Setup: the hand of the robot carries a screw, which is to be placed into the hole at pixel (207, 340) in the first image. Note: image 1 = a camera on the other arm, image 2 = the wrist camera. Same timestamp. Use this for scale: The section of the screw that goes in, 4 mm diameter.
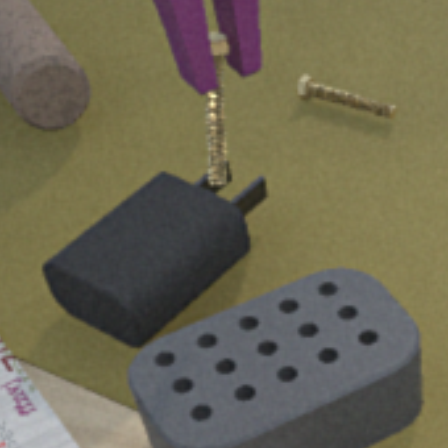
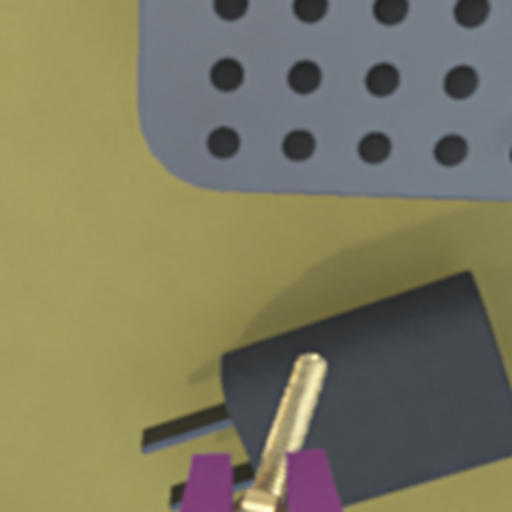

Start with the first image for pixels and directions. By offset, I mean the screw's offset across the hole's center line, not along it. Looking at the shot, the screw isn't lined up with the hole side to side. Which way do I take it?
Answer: Left
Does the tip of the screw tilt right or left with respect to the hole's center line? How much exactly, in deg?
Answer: left, 11 deg
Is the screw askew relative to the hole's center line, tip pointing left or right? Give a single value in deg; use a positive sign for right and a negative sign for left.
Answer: -11
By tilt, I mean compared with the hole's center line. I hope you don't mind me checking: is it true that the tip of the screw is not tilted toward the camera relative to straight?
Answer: No
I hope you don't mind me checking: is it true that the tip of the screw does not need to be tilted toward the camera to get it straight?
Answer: Yes
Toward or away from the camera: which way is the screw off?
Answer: Away from the camera
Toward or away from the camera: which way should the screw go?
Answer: Toward the camera
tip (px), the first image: x=217, y=182
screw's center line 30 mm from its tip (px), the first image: x=212, y=41
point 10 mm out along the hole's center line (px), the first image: x=198, y=308
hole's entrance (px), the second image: x=450, y=150
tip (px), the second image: x=312, y=365
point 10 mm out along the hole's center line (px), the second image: x=462, y=176
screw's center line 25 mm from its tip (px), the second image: x=268, y=491
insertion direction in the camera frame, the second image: [0.06, -0.52, 0.85]
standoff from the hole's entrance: 20.6 mm
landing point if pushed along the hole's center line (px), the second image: x=304, y=298
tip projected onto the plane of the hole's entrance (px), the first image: x=233, y=253
